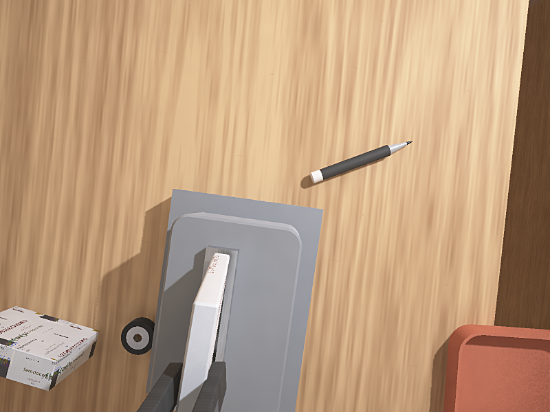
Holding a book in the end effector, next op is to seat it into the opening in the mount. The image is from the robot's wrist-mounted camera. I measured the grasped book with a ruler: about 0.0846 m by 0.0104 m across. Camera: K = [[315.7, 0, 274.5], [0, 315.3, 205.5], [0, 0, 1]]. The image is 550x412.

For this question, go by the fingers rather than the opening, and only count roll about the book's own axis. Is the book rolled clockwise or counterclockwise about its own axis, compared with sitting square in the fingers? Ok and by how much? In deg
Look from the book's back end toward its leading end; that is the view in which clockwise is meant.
Clockwise, 12 degrees
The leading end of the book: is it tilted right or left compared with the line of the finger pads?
Left
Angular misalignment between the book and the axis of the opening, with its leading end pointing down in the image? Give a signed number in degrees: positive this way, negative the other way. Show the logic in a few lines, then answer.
Leading end at (211,314)
50 mm back along its center line: (200,358)
If it were straight, that would be at (189,350)
The difference has a component of 8.2 px down in the image
At about 1.96 px/mm, that's 8.2 / 1.96 = 4.2 mm
Its back end leans asin(4.2 / 50) = 5° that way, so its leading end points up in the image
Answer: -5
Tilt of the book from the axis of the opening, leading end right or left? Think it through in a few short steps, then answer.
Leading end at (211,314)
50 mm back along its center line: (200,358)
If it were straight, that would be at (189,350)
The difference has a component of 11.3 px right
At about 1.96 px/mm, that's 11.3 / 1.96 = 5.8 mm
Its back end leans asin(5.8 / 50) = 7° that way, so its leading end points left
Answer: Left
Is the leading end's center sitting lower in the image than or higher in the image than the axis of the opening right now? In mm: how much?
Higher, 3.9 mm
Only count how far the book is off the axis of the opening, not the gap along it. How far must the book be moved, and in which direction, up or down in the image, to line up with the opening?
3.9 mm down
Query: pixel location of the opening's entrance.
(212,318)
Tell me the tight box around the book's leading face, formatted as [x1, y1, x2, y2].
[195, 253, 228, 374]
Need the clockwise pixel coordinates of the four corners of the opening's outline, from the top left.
(212,255), (229,257), (212,382), (196,379)
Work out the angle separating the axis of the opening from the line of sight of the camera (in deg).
24 degrees
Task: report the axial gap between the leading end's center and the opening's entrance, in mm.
3.3 mm
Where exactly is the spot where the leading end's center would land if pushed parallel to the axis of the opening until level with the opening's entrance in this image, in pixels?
(212,313)
